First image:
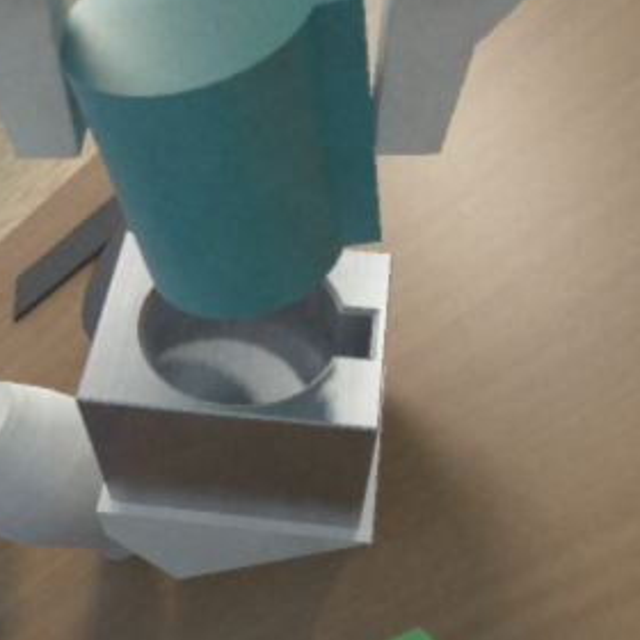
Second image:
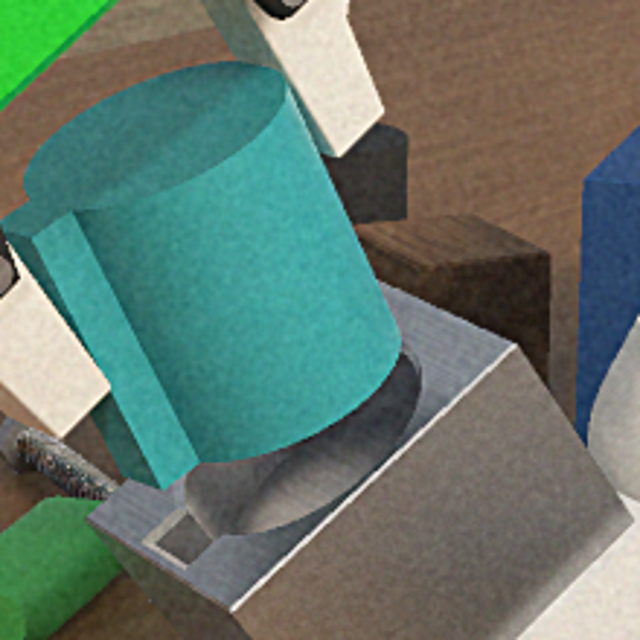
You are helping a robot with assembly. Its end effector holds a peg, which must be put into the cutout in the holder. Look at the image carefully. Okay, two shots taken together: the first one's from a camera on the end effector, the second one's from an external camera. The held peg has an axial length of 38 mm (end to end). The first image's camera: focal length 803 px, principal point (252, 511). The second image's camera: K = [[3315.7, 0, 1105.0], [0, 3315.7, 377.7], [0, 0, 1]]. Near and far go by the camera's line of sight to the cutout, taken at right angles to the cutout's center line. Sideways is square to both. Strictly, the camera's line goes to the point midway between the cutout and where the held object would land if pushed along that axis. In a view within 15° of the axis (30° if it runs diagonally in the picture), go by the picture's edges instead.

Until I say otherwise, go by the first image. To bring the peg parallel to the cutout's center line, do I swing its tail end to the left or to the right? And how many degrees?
9.8° right
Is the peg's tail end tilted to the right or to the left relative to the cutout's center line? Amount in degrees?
9.8° left
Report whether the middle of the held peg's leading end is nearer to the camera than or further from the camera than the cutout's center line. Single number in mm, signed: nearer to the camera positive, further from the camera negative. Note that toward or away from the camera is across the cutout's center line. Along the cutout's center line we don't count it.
-6.5
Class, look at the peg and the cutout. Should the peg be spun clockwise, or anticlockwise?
clockwise
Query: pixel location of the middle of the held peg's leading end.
(245, 242)
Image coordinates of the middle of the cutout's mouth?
(241, 321)
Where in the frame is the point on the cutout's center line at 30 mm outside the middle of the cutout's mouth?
(234, 174)
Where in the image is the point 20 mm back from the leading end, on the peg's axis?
(217, 134)
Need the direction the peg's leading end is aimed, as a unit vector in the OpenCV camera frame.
[0.19, 0.48, 0.85]
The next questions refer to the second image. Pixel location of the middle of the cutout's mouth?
(297, 431)
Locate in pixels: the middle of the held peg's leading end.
(276, 382)
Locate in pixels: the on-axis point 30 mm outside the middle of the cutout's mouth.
(174, 266)
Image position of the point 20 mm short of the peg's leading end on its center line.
(213, 252)
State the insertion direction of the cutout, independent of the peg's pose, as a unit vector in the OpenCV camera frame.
[0.36, 0.70, 0.62]
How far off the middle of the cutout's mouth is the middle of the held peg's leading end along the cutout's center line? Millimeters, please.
11.8 mm
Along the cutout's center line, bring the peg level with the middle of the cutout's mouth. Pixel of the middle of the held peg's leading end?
(323, 445)
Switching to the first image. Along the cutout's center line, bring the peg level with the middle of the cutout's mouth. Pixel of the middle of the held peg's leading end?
(247, 293)
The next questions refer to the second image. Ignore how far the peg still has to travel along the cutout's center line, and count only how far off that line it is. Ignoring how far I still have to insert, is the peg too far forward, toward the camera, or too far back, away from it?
It's too far forward.
